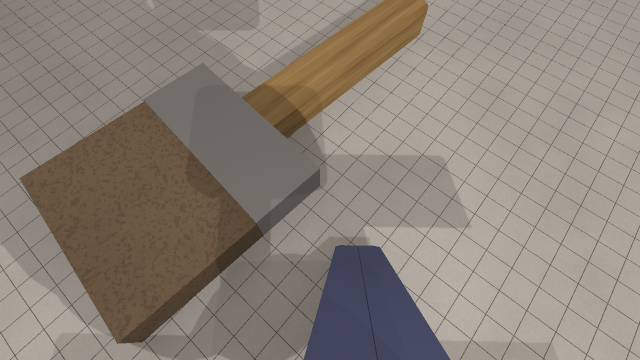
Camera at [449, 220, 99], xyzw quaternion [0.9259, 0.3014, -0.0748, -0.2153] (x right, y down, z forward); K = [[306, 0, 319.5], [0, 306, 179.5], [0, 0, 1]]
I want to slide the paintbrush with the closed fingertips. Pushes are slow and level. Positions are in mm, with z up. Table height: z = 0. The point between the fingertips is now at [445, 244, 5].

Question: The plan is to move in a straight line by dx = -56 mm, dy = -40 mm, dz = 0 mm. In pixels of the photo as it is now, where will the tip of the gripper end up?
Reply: [133, 250]

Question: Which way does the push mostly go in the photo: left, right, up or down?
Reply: left

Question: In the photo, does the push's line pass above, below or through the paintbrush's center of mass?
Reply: Below it

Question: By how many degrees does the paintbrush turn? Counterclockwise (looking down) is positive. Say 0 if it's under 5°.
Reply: -17
